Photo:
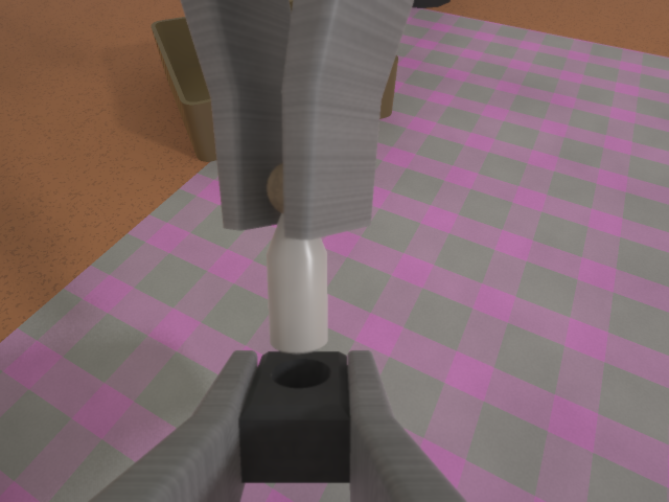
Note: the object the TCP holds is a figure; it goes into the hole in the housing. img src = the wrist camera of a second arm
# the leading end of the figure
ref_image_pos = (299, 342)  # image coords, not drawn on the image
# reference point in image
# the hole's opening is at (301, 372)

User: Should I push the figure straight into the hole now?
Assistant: Yes. It's lined up and straight, so guide it straight in.
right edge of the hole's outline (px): (331, 371)
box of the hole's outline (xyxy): [270, 358, 331, 388]
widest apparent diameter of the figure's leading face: 53 px
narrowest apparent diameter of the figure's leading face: 22 px
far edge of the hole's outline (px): (300, 358)
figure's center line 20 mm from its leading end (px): (296, 253)
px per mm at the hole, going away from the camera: 2.2
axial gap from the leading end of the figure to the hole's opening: 7.4 mm
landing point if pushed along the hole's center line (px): (299, 372)
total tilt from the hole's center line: 0°
